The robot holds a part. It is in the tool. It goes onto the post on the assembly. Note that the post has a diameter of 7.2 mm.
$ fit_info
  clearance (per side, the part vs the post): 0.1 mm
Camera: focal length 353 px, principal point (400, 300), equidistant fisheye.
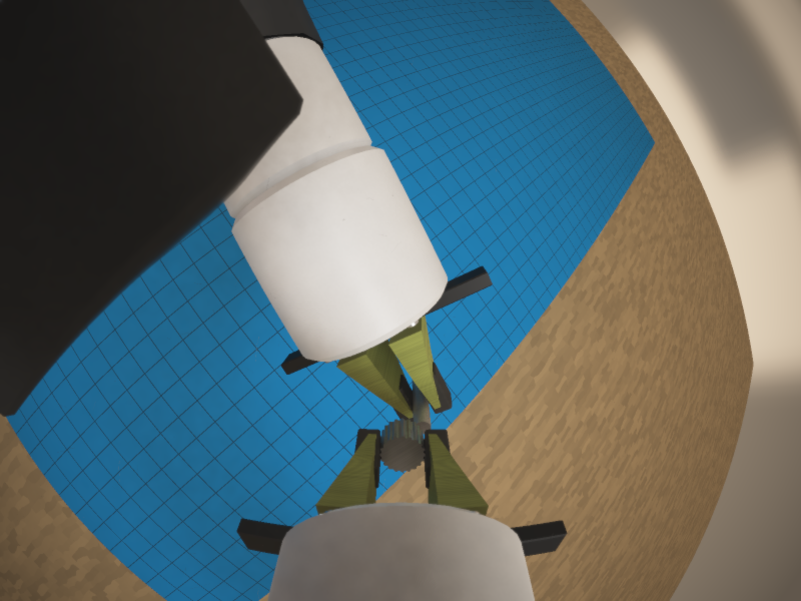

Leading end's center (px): (402, 436)
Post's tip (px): (422, 428)
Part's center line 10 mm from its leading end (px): (402, 450)
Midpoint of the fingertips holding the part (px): (402, 440)
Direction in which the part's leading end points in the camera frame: [-0.01, -0.20, 0.98]
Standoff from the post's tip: 4 mm
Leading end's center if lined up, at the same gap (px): (422, 434)
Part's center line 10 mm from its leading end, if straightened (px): (402, 454)
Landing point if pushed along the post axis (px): (402, 429)
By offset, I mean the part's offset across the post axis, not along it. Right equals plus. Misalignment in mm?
-8 mm
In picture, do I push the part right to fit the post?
Yes
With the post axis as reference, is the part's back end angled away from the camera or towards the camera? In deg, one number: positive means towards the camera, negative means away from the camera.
+11
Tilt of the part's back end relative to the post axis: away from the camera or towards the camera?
Towards
